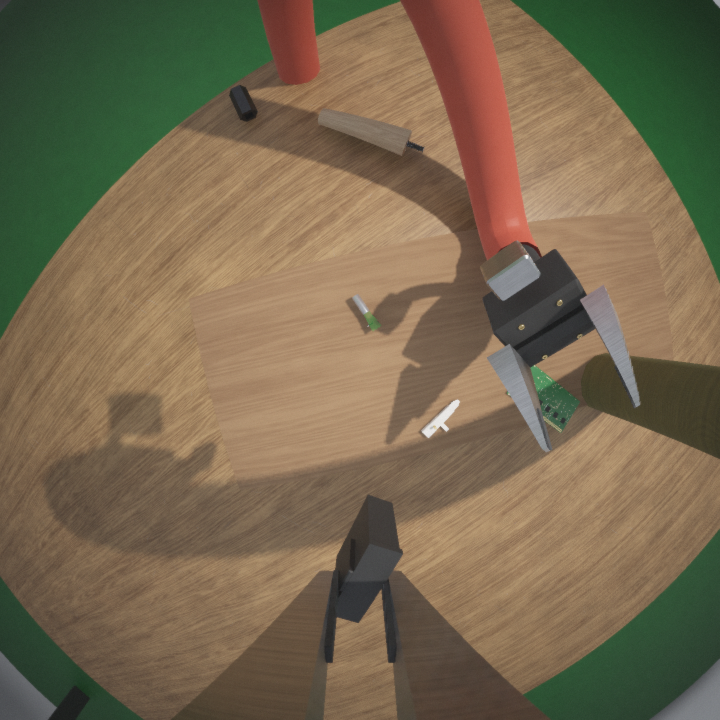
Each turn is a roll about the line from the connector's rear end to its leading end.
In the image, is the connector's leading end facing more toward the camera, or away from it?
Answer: Away

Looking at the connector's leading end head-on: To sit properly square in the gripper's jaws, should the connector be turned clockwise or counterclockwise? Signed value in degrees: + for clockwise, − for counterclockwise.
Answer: 22.7
